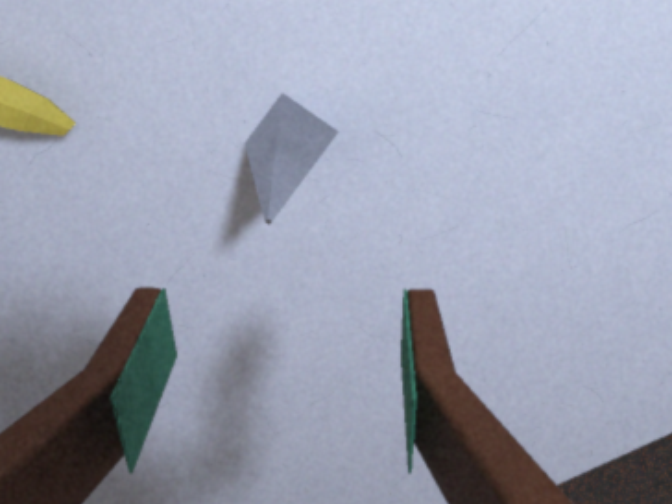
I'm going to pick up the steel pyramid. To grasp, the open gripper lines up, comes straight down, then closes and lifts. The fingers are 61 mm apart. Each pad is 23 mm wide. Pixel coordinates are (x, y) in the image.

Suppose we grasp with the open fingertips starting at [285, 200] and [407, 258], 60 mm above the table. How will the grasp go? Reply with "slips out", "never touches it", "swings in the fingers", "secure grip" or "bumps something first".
bumps something first
